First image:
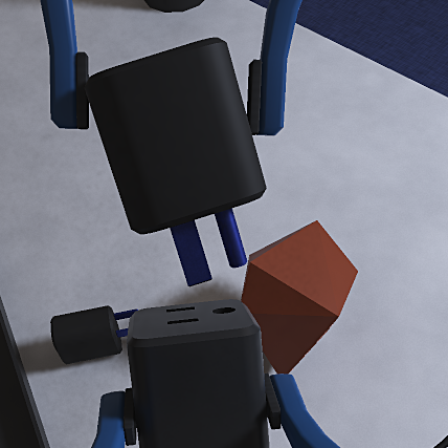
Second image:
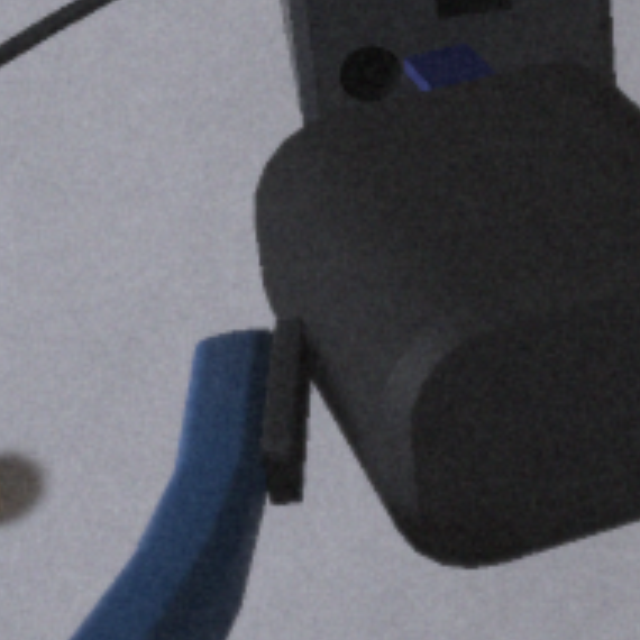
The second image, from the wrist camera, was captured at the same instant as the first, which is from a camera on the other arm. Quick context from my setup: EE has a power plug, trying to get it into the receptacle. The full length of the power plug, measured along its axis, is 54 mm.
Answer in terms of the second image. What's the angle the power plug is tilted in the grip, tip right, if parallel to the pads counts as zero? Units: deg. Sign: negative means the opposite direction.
-19

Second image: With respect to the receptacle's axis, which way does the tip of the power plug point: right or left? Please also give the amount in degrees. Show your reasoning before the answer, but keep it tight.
Tip at (390, 128)
50 mm back along its center line: (598, 385)
If it were straight, that would be at (468, 418)
The difference has a component of 133.5 px right
At about 13.49 px/mm, that's 133.5 / 13.49 = 9.9 mm
Its back end leans asin(9.9 / 50) = 11° that way, so its tip points left
Final answer: left, 11°
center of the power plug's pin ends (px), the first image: (217, 272)
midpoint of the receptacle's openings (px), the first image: (201, 313)
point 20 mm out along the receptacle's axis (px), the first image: (194, 236)
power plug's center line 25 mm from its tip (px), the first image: (189, 178)
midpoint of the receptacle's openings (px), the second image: (429, 66)
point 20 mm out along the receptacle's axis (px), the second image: (458, 154)
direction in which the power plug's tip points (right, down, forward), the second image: [-0.39, -0.34, 0.86]
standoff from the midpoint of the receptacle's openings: 9.9 mm
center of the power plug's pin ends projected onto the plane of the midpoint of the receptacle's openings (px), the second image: (378, 85)
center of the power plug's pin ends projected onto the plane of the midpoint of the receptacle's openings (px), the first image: (220, 309)
